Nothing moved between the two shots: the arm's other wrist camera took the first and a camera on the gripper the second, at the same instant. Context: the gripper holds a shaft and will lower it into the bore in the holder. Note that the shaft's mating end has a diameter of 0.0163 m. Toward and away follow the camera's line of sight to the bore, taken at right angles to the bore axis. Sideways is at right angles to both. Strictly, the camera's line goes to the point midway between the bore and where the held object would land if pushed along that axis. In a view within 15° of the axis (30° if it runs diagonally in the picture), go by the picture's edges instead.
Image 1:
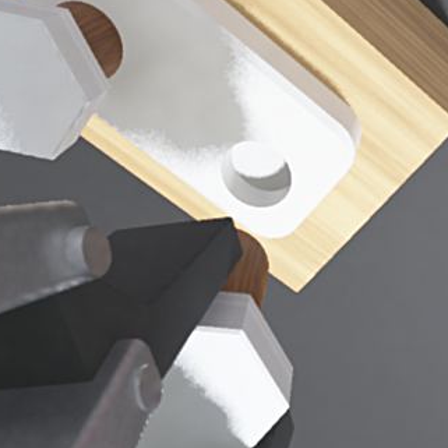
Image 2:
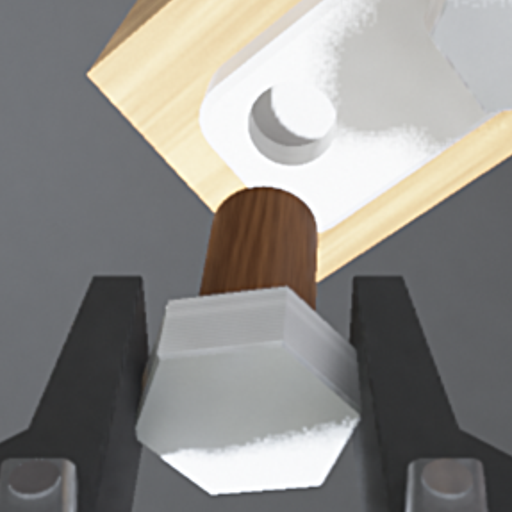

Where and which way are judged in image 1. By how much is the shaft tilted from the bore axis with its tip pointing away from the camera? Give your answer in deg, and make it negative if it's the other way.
5
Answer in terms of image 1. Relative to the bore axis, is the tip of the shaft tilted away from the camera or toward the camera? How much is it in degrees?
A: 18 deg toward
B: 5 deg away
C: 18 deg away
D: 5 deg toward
B
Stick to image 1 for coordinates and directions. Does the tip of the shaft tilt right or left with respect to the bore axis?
left
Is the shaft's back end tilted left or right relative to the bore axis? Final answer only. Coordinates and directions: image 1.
right
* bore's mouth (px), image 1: x=256, y=175
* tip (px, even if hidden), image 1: x=226, y=261
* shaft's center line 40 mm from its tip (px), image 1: x=185, y=397
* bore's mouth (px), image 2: x=291, y=125
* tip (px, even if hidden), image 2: x=265, y=226
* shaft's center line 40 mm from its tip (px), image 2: x=244, y=421
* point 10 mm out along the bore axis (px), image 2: x=289, y=146
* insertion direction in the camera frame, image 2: [0.06, -0.54, 0.84]
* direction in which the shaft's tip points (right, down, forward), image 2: [0.07, -0.65, 0.76]
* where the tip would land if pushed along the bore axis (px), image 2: x=277, y=136
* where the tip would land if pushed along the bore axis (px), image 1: x=269, y=184
